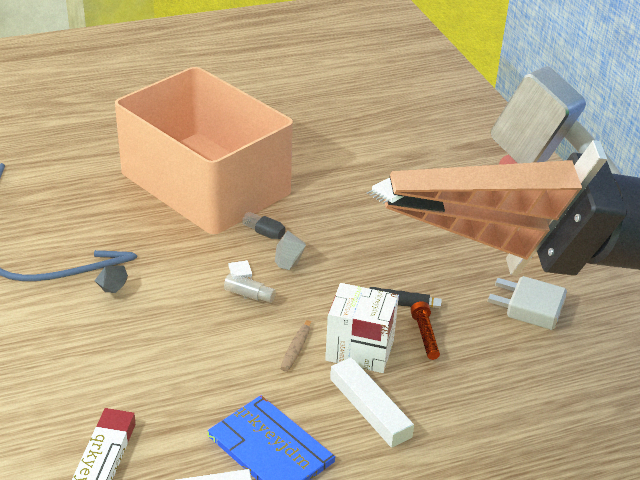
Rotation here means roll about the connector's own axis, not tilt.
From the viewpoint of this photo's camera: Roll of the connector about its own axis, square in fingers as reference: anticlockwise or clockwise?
Anticlockwise
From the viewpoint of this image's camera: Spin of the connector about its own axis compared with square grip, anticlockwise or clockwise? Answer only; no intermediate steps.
Anticlockwise
